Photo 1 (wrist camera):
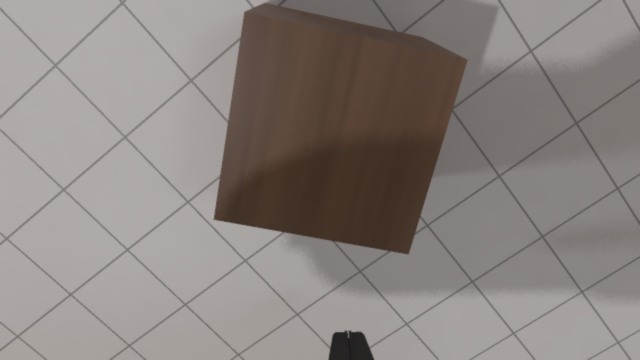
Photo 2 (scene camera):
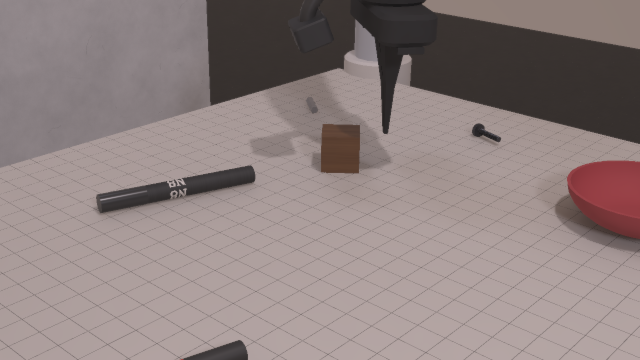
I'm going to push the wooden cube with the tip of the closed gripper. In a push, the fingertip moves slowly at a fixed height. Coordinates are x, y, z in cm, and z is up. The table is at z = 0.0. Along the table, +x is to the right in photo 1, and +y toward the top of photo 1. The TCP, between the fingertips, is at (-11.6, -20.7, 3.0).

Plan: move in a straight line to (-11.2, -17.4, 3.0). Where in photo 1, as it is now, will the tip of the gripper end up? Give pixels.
(374, 190)

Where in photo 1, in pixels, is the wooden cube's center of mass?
(330, 117)

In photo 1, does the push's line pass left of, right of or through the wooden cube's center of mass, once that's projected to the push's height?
Right of it

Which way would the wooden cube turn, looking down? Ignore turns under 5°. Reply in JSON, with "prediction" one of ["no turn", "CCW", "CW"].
{"prediction": "CCW"}

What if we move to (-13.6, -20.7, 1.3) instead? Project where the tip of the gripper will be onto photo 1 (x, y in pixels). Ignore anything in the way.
(263, 291)
